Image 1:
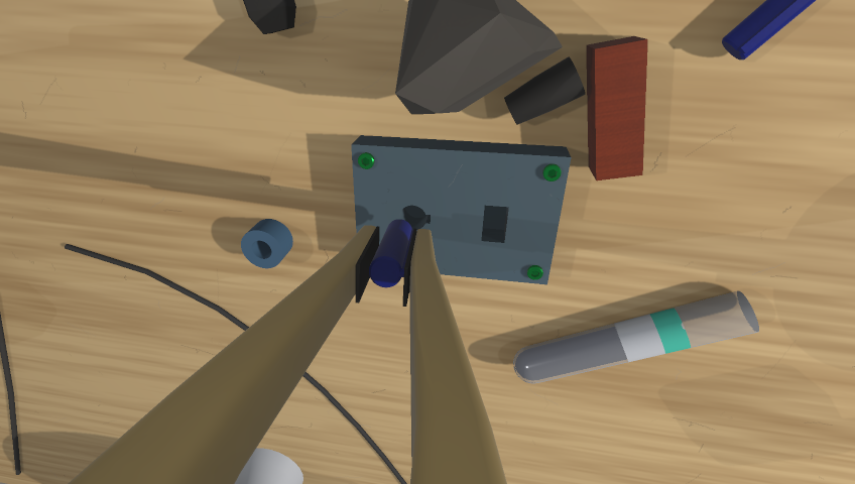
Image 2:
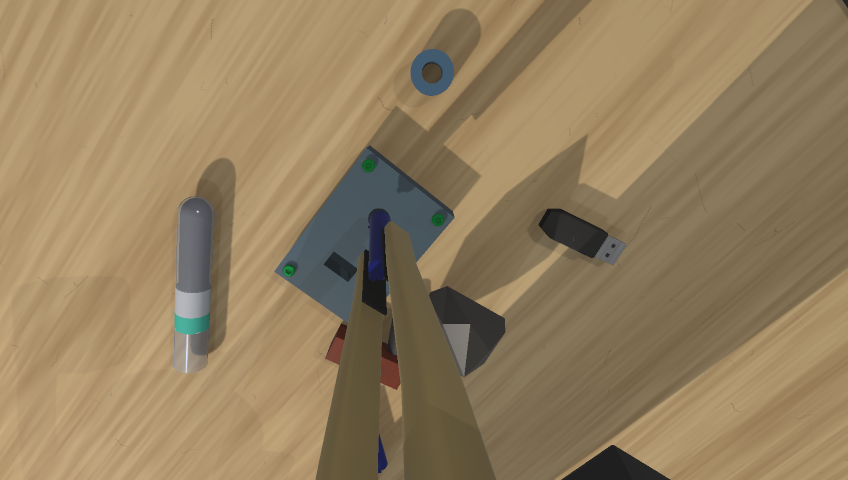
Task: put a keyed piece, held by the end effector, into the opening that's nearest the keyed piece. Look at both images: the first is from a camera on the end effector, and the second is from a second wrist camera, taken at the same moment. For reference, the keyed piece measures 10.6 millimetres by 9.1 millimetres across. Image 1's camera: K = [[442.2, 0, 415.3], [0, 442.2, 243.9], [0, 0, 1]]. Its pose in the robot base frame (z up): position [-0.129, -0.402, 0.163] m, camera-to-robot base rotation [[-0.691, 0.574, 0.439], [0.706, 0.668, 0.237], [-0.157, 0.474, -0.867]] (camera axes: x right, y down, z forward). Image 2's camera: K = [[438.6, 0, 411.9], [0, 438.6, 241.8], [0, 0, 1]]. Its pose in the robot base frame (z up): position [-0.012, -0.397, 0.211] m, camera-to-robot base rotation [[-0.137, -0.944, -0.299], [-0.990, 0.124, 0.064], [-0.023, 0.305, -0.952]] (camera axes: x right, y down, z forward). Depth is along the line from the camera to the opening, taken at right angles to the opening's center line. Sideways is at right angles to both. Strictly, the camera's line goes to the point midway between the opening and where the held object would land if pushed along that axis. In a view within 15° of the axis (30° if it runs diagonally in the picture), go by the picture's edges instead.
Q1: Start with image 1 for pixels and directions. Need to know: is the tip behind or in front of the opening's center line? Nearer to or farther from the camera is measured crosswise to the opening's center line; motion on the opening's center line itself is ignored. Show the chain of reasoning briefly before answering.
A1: Image 1: tip at [399, 230], opening at [412, 218]
Image 2: tip at [380, 219], opening at [379, 219]
Let g be the gap along the axis, d the offset away from image 1's camera, and s the offset to the right in image 1
s ≈ -2.7 mm
In image 1 it looks 6.0 mm out along the axis: 0.45 g + 0.89 d + 0.02 s = 6.0
In image 2 it looks 0.2 mm out along the axis: 0.27 g - 0.58 d + 0.77 s = 0.2
Solving: g = 11.1 mm, d = 1.2 mm
=> Behind
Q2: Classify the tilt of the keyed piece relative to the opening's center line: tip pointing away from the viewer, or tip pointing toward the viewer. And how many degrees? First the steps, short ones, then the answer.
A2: If it were straight, the keyed piece would be seen about 29° from end-on
It's seen about 17° from end-on
Its rear end leans 29 - 17 = 12° toward the viewer, so its tip points away from the viewer
=> Away, 12°
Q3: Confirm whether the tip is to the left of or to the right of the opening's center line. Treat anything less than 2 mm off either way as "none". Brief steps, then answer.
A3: Tip at [399, 230], opening at [412, 218]
Gap along the axis ≈ 11.0 mm
Pushed straight in, it lands at [405, 218]
Its miss has a component of 7.1 px to the left
Scale that way ≈ 2.63 px/mm
Offset = 7.1 / 2.63 = 2.7 mm
=> Left
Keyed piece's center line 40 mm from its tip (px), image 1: [385, 270]
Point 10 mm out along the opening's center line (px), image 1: [408, 229]
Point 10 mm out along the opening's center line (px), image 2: [377, 224]
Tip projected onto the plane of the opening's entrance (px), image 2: [382, 213]
